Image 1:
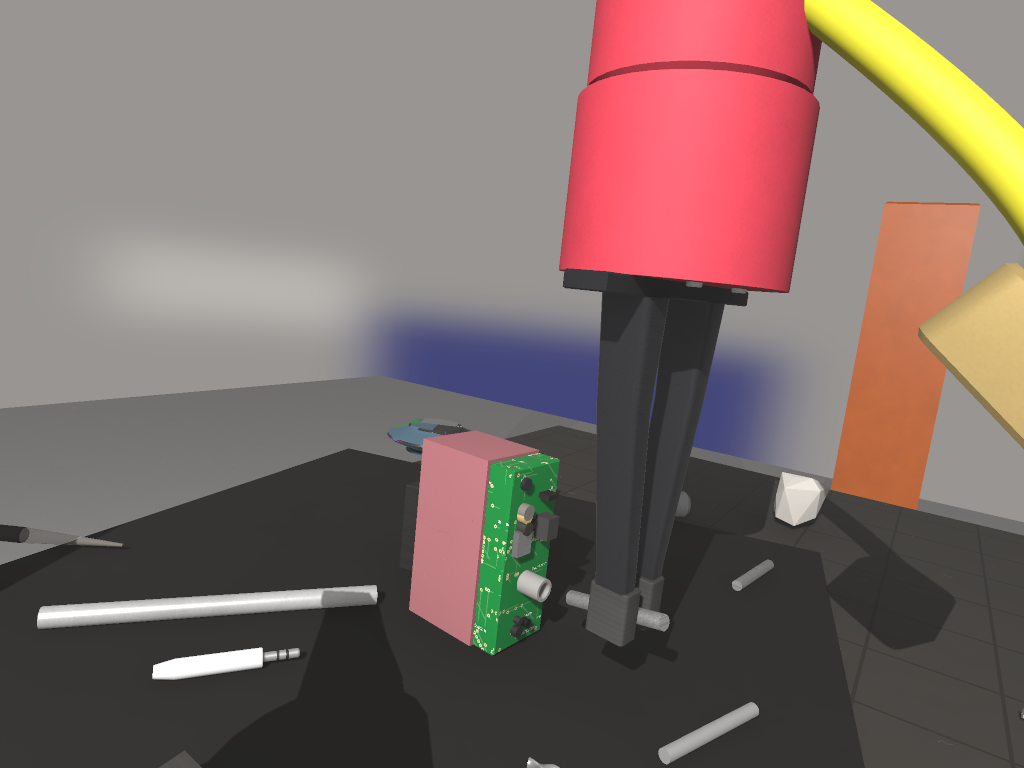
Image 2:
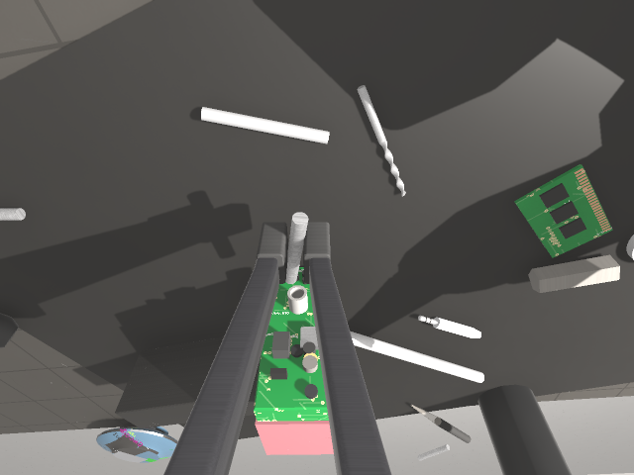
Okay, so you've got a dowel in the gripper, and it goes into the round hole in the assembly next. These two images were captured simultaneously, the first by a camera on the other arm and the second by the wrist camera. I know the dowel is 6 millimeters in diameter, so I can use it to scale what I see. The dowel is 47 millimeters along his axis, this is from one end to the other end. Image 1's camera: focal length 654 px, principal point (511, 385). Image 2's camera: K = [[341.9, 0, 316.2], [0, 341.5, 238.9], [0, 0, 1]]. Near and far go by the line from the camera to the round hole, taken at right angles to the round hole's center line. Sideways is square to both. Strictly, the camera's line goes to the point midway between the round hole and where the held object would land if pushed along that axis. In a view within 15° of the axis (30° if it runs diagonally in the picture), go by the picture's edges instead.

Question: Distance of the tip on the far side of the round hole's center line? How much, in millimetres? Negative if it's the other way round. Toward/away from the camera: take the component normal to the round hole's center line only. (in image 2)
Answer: -0.8
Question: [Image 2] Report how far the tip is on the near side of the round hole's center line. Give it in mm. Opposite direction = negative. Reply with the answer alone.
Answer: 0.8
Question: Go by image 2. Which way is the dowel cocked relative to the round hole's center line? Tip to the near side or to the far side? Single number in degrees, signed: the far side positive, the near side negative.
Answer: 15.4
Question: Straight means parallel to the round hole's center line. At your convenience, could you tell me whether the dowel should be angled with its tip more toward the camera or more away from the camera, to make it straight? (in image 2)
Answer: Toward
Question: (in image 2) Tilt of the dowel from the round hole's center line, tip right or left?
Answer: left
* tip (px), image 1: (570, 597)
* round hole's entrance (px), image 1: (544, 590)
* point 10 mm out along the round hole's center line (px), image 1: (563, 599)
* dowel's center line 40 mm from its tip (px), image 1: (648, 618)
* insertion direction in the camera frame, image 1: [-0.76, -0.18, 0.63]
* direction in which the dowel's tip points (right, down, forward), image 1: [-0.64, 0.06, 0.77]
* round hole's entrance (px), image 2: (297, 292)
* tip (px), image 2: (290, 278)
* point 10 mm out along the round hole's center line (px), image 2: (295, 279)
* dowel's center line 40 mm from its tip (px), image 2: (298, 229)
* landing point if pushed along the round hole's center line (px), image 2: (292, 294)
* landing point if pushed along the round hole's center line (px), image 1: (547, 586)
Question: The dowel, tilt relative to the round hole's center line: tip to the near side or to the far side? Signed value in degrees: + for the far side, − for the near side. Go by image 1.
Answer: 15.5
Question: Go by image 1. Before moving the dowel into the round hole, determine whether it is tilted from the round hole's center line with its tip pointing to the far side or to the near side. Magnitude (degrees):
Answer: far side, 15.5°
